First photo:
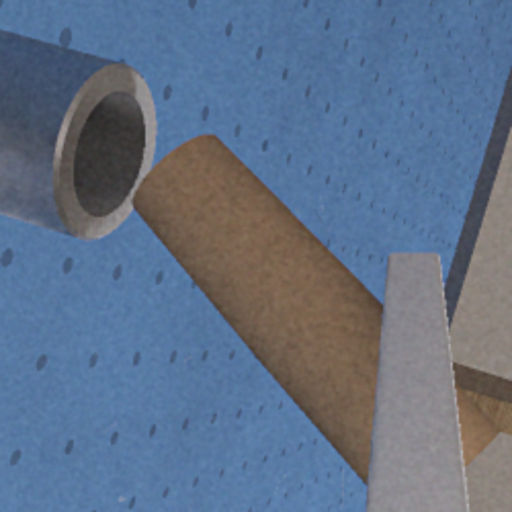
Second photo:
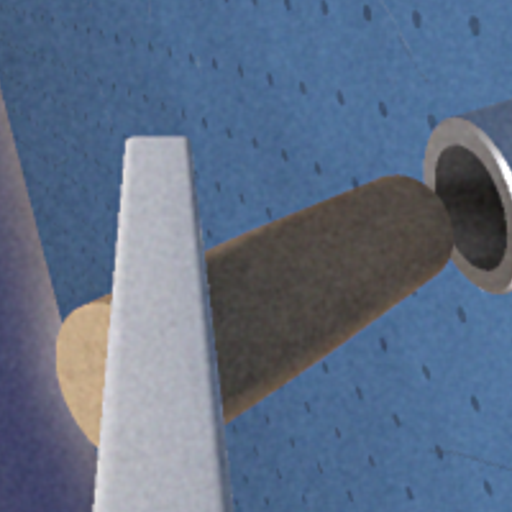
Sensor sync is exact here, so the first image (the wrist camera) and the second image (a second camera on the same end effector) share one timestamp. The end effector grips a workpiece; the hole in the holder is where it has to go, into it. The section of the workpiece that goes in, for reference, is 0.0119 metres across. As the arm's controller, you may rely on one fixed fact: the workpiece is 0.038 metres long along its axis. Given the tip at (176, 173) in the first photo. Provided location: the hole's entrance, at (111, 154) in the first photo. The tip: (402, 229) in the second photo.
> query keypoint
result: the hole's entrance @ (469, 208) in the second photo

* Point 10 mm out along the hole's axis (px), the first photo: (206, 183)
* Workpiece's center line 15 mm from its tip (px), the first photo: (283, 291)
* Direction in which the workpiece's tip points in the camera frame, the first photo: [-0.67, -0.74, 0.06]
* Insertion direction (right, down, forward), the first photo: [-0.93, -0.30, 0.19]
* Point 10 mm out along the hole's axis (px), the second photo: (372, 239)
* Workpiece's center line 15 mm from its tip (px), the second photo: (307, 282)
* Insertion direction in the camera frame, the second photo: [0.93, -0.29, 0.22]
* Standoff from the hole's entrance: 0.007 m
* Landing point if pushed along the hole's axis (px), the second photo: (469, 207)
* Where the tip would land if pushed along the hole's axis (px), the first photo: (111, 154)
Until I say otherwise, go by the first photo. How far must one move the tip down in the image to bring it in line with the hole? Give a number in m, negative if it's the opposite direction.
0.000
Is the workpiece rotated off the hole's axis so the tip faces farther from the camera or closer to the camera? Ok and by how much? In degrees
3° closer
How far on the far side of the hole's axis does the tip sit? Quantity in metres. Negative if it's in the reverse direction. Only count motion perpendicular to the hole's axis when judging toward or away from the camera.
0.000
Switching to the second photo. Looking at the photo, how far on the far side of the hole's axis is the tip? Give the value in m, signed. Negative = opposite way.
0.000
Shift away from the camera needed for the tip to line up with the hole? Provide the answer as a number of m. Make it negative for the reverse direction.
0.000
